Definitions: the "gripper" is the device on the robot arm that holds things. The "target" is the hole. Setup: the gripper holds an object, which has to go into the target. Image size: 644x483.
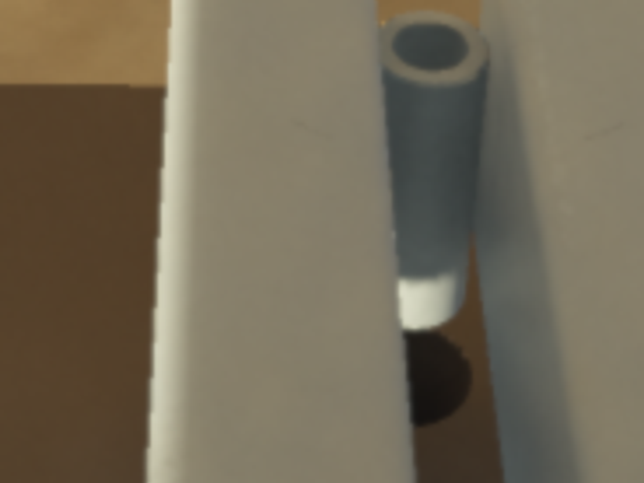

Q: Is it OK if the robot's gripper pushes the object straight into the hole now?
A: Yes. It's lined up and straight, so guide it straight in.
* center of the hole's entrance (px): (401, 371)
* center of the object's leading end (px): (410, 287)
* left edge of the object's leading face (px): (356, 281)
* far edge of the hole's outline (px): (405, 318)
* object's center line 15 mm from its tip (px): (426, 89)
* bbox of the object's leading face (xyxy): [356, 247, 465, 327]
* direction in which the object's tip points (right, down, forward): [-0.02, 0.82, 0.57]
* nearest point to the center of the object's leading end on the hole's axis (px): (407, 292)
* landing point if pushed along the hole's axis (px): (404, 366)
